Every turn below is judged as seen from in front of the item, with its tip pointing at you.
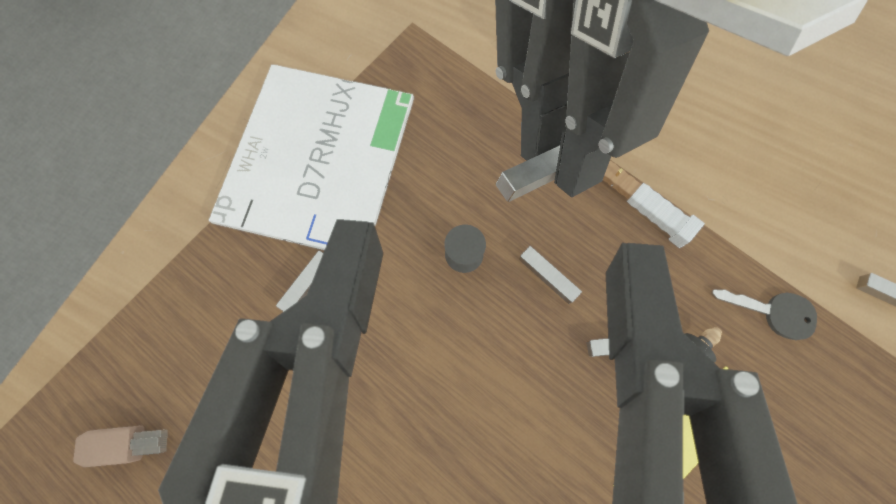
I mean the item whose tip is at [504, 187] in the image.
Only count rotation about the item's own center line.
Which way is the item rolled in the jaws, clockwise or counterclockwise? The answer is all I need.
Clockwise
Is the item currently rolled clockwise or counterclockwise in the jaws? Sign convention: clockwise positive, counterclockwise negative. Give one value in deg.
+22
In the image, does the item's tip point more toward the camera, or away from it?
Toward
